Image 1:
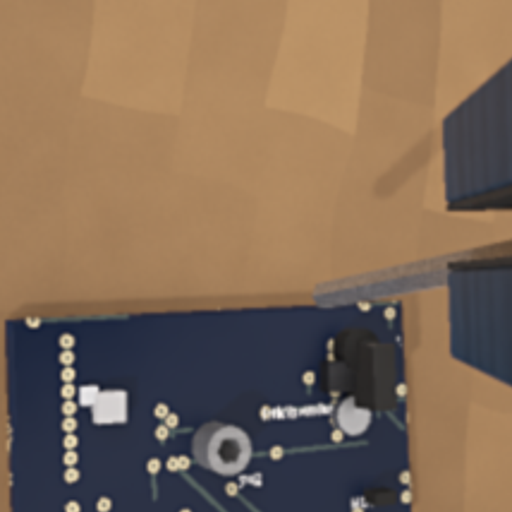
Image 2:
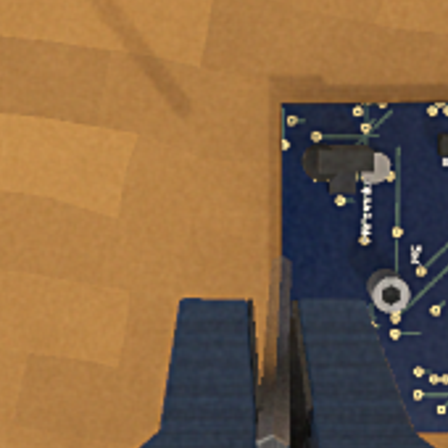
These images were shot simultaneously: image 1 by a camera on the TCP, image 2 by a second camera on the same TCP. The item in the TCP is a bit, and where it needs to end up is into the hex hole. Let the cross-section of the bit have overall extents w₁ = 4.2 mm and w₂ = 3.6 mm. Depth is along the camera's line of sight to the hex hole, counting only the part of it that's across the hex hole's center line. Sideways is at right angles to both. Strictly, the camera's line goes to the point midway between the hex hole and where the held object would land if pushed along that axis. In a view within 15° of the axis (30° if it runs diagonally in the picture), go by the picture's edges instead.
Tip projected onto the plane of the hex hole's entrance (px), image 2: (275, 247)
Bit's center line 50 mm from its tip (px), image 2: (276, 364)

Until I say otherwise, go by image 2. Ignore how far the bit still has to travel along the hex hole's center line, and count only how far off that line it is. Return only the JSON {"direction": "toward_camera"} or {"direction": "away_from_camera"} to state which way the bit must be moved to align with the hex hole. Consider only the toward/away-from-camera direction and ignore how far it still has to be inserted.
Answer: {"direction": "away_from_camera"}

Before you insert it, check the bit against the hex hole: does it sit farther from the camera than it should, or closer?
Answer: Closer
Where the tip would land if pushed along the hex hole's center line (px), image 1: (280, 296)

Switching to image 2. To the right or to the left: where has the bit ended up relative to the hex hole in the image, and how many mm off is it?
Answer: To the left, 16.8 mm

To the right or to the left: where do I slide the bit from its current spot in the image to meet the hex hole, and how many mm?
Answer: To the right, 16.8 mm
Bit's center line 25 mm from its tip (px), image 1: (434, 273)
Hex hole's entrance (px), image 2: (391, 295)

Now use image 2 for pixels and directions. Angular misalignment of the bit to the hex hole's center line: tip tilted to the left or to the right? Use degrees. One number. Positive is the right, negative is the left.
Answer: 5

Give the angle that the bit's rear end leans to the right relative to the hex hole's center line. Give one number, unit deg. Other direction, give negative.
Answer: -5

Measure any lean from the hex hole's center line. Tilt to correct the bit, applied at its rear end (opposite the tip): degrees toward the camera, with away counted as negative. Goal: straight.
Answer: -4°

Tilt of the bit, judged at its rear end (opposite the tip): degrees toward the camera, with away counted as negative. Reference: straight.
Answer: 4°
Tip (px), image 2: (281, 265)
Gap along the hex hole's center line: 12.5 mm
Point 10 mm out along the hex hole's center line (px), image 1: (259, 461)
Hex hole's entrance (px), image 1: (229, 451)
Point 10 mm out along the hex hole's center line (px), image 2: (402, 312)
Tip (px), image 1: (322, 295)

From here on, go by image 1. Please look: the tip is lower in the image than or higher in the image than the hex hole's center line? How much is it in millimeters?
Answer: Higher, 25.6 mm

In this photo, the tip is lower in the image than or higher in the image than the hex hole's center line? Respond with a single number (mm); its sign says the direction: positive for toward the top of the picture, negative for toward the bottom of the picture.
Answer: 25.6
